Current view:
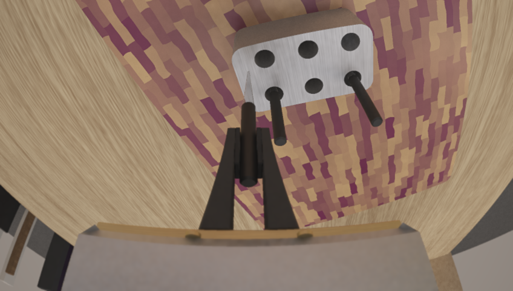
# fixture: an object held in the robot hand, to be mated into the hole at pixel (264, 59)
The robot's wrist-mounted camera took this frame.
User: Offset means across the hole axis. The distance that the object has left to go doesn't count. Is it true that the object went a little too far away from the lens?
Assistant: Yes
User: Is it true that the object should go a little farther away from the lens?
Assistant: No
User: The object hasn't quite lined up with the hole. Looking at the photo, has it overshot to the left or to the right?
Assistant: It has overshot to the left.
